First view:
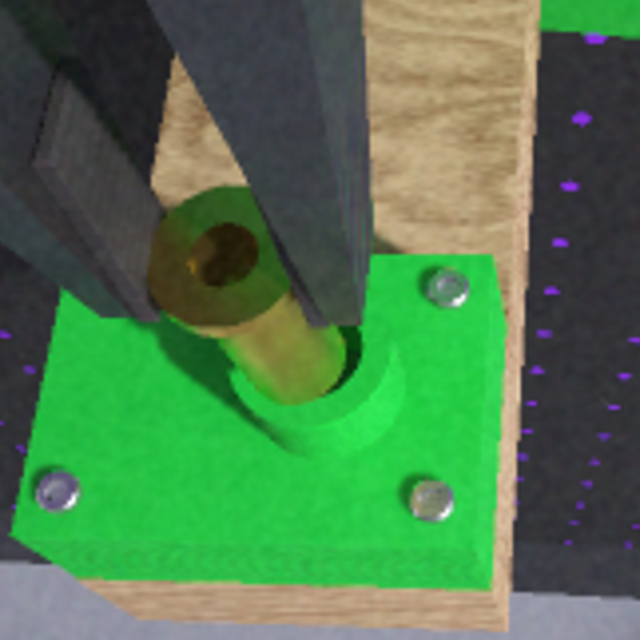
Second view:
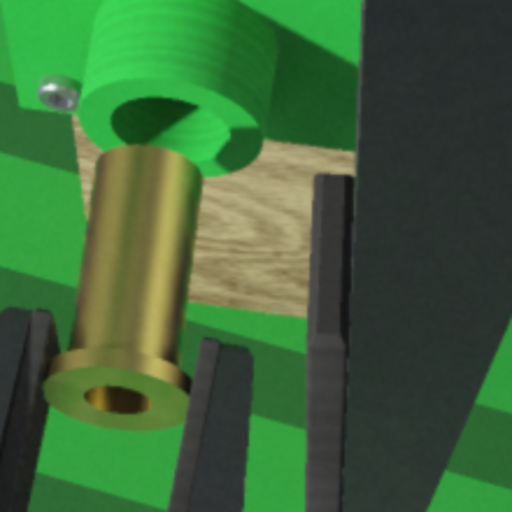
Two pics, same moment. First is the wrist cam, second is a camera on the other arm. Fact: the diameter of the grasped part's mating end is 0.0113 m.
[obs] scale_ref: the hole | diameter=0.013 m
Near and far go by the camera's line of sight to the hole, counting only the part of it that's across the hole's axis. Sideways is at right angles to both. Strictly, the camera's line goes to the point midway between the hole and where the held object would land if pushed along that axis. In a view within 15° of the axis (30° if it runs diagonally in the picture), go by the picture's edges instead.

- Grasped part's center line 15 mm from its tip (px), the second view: (131, 306)
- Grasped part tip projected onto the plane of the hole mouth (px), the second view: (161, 105)

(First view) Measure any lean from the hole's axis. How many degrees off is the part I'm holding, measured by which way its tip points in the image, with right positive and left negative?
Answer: 2°

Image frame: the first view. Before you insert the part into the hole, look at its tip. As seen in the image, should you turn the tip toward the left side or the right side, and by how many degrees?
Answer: The left side, 2 degrees
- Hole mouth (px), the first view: (309, 349)
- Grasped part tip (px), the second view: (149, 174)
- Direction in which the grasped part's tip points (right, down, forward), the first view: [0.10, 0.37, 0.92]
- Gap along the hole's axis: 8 mm
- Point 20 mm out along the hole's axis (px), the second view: (140, 301)
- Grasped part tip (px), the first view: (296, 358)
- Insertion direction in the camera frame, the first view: [0.06, 0.39, 0.92]
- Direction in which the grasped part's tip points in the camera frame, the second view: [0.11, -0.95, 0.28]

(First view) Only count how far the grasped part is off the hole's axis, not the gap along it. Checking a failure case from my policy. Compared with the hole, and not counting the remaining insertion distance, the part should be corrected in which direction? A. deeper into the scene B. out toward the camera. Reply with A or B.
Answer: A
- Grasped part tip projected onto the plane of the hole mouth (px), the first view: (311, 386)
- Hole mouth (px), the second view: (170, 130)
